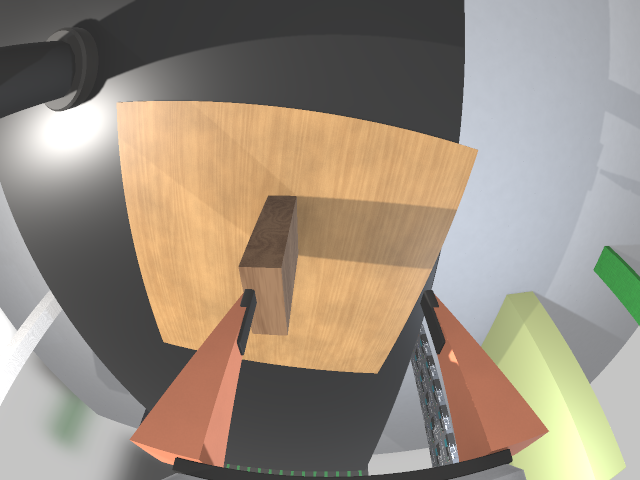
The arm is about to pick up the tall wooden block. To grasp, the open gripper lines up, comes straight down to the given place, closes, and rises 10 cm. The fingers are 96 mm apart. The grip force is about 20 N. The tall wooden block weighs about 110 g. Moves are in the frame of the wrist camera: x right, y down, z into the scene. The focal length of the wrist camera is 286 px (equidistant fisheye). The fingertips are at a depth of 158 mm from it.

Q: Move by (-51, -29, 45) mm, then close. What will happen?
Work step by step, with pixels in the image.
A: Open fingertips: (203, 244) and (331, 245)
Their height above the table: 73 mm
Way in: clear.
The fingers overlap it by 35 mm from their tips.
Width at the pads: 26 mm
Once gripped, the pads press on it head-on.
Weight: about 110 g
Center of mass: (275, 258), 25 mm horizontally from the middle of where it's gripped
The pads can hold that.
Answer: It's held firmly, and lifts cleanly.

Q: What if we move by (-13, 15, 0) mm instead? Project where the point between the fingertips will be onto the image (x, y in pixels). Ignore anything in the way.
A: (317, 324)

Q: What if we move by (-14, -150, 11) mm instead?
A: (316, 66)

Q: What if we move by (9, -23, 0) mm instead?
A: (356, 256)

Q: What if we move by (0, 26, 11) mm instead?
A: (338, 335)

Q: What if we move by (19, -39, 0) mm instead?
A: (373, 229)

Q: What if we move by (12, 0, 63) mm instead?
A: (349, 281)

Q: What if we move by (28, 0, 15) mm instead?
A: (383, 292)

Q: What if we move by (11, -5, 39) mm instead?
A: (351, 280)
